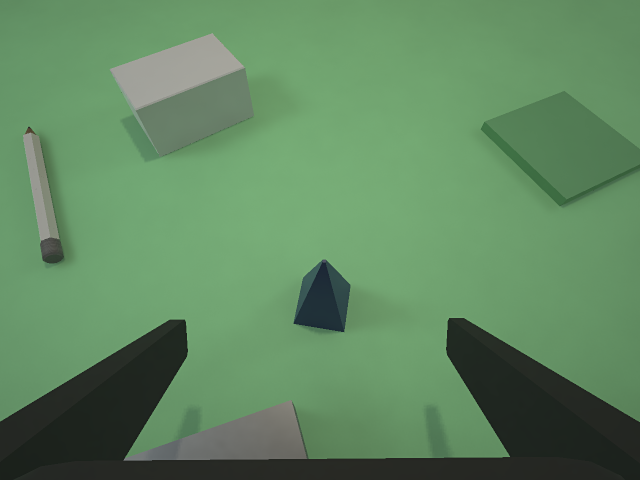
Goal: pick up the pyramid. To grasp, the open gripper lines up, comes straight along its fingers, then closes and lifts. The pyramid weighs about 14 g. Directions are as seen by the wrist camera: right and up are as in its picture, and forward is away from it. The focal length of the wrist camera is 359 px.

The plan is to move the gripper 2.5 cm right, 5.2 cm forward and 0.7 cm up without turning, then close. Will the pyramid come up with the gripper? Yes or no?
Yes

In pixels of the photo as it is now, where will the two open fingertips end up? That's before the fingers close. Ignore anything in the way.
(269, 296) and (458, 295)

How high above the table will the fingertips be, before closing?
1.8 cm
